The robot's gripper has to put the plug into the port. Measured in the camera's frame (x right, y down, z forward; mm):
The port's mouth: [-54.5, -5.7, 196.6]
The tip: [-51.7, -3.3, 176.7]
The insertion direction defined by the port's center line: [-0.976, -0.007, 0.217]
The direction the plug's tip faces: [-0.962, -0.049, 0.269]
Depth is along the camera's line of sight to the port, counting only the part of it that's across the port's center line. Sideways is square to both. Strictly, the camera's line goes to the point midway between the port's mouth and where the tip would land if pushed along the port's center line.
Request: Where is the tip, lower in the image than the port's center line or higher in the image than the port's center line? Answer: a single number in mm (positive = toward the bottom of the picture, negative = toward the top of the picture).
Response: +1.9
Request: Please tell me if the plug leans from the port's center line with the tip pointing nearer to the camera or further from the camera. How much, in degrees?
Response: further, 3.2°
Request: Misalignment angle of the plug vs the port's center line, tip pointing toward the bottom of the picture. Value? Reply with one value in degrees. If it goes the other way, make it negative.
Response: -2.3
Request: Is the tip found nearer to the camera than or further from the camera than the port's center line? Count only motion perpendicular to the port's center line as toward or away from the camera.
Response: nearer
